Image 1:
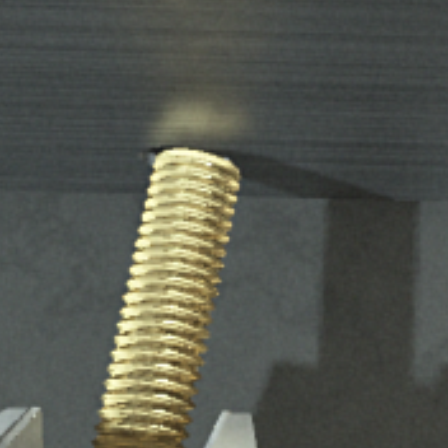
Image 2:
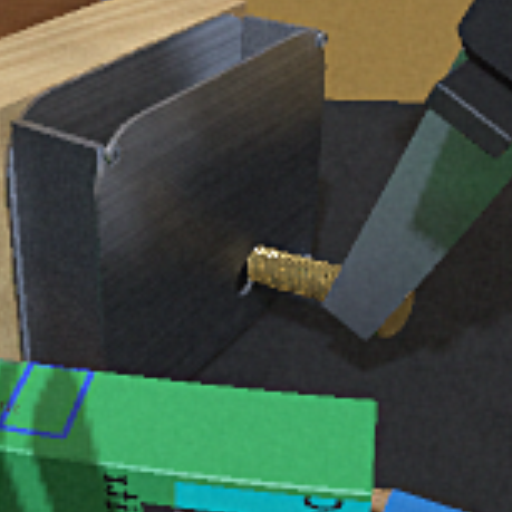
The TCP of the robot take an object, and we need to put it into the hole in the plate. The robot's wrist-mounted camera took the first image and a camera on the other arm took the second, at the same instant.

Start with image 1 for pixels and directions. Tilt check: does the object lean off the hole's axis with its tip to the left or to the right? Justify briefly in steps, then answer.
Tip at [198, 166]
30 mm back along its center line: [153, 379]
If it were straight, that would be at [184, 386]
The difference has a component of 30.6 px to the left
At about 7.9 px/mm, that's 30.6 / 7.9 = 3.9 mm
Its rear end leans asin(3.9 / 30) = 7° that way, so its tip points to the right
=> Right
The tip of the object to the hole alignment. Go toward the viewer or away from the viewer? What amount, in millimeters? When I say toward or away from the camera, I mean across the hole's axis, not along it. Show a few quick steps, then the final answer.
Image 1: tip at [198, 166], hole at [184, 159]
Image 2: tip at [257, 263], hole at [246, 277]
Let g be the gap along the axis, d the offset away from image 1's camera, and s the offset to the right in image 1
s ≈ 2.0 mm
In image 1 it looks 0.8 mm out along the axis: 0.96 g + 0.27 d = 0.8
In image 2 it looks -5.5 mm across the axis (down is positive): 0.91 d - 0.42 s = -5.5
Solving: g = 2.3 mm, d = -5.1 mm
=> 5.1 mm away
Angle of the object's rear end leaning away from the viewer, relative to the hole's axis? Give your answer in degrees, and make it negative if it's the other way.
-6
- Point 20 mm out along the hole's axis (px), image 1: [174, 299]
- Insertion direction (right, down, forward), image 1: [0.02, -0.98, 0.22]
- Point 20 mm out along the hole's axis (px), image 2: [299, 296]
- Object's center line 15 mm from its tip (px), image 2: [294, 274]
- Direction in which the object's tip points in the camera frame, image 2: [-0.77, -0.14, 0.63]
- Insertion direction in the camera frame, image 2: [-0.83, -0.23, 0.50]
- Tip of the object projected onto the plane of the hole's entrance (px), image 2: [251, 261]
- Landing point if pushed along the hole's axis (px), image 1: [199, 150]
